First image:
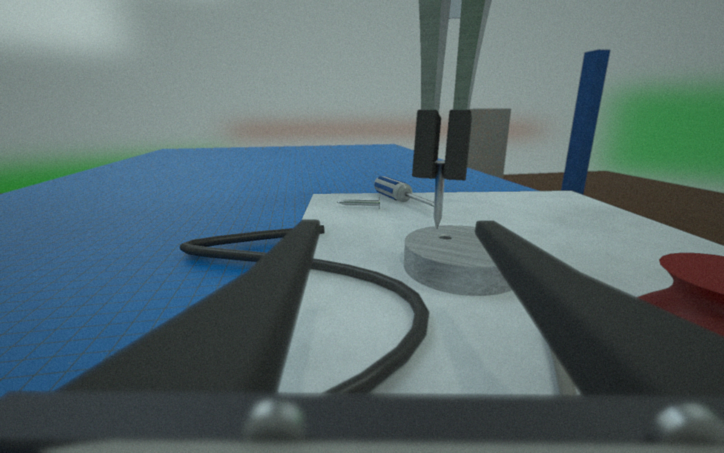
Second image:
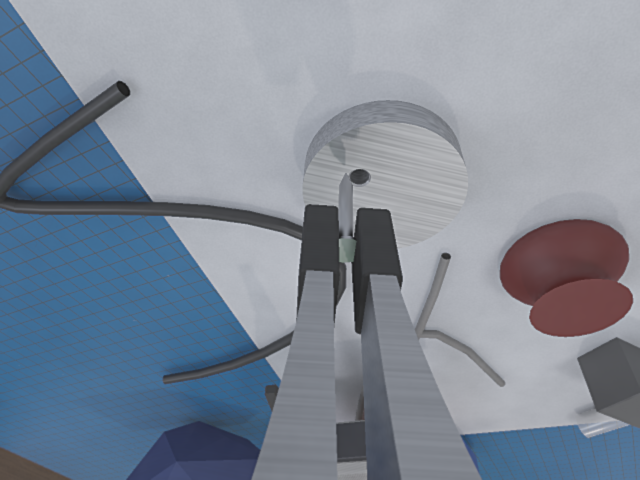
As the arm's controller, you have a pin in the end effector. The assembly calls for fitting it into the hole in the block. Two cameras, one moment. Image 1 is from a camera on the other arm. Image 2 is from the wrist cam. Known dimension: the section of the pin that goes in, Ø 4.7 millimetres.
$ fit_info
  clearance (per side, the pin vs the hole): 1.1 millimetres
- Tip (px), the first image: (436, 229)
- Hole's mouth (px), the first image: (445, 236)
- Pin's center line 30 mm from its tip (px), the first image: (440, 173)
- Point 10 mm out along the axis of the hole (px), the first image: (446, 218)
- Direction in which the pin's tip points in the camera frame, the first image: [0.01, 0.95, 0.31]
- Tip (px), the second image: (346, 173)
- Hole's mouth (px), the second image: (359, 178)
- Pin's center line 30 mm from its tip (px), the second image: (345, 235)
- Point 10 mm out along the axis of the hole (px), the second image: (359, 196)
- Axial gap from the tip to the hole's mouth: 2.5 mm
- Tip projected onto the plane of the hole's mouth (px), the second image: (346, 169)
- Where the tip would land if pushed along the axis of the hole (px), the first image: (436, 233)
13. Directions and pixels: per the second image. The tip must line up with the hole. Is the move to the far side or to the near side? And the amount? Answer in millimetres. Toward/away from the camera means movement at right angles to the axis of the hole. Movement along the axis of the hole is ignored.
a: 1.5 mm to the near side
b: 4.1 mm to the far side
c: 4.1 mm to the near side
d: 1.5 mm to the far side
b
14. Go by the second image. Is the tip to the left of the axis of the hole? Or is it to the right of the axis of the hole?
Left
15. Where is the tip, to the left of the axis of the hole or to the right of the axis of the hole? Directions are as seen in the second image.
Left
